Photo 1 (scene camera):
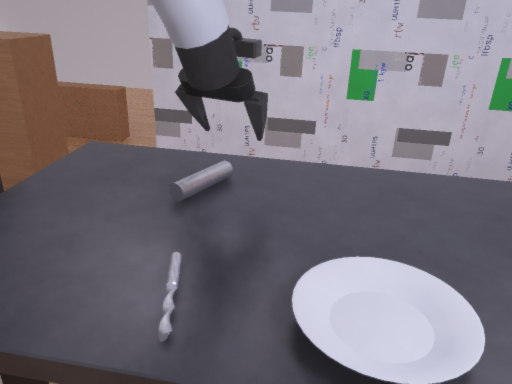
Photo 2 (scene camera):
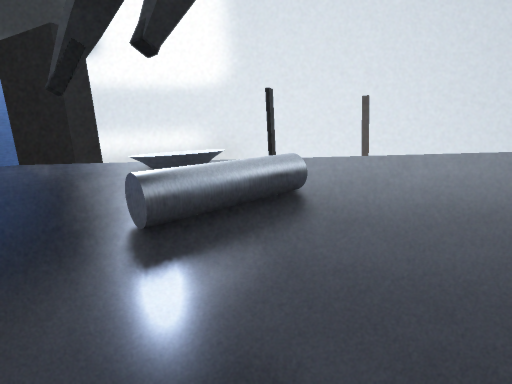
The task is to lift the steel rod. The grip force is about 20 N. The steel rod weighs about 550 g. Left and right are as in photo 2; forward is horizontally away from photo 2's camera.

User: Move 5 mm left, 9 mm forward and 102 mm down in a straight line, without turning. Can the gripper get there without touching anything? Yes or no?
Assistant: No
